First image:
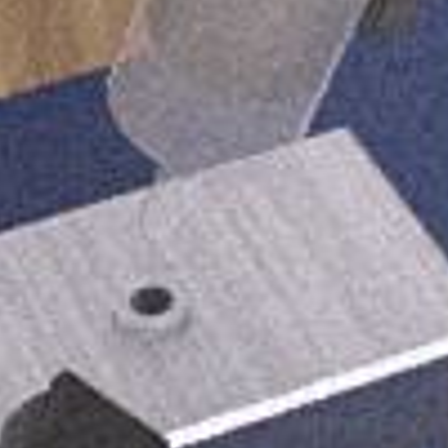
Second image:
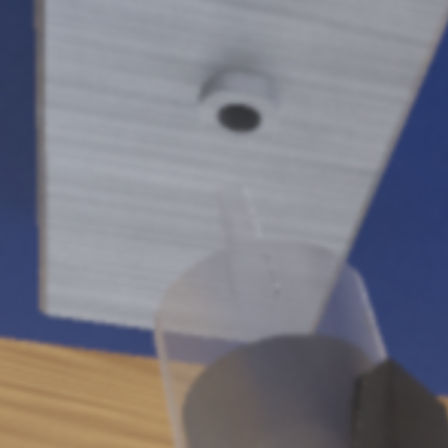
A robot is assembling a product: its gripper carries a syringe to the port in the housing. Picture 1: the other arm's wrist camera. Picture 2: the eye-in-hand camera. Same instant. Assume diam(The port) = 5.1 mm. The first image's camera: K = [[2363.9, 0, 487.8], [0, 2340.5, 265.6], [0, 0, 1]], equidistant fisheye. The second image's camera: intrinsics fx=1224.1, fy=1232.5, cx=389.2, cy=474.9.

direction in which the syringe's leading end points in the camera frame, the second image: [-0.24, -0.80, 0.56]
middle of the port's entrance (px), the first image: x=151, y=300
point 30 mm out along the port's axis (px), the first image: x=135, y=96

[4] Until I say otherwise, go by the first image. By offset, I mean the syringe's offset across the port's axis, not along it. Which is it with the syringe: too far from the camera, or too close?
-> Too far from the camera, 1 mm.

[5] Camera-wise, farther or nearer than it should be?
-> Farther
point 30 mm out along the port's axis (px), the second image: x=219, y=360
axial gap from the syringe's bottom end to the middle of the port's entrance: 11 mm

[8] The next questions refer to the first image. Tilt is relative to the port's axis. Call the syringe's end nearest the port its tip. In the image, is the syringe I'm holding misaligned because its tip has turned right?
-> No
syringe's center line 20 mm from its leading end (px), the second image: x=265, y=333
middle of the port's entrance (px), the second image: x=239, y=118
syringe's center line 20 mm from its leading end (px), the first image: x=209, y=98
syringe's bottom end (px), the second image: x=231, y=196
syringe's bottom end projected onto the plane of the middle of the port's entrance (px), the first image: x=160, y=296

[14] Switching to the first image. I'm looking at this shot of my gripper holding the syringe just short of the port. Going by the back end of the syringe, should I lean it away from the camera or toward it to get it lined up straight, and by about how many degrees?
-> Away from the camera, 6°

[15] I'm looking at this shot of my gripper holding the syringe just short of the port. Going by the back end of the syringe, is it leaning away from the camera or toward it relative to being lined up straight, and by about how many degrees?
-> Toward the camera, 6°
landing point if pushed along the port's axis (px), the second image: x=238, y=110
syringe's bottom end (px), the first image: x=155, y=223

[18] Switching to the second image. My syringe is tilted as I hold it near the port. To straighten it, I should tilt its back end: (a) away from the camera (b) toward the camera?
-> a

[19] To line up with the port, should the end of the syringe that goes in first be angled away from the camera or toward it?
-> toward
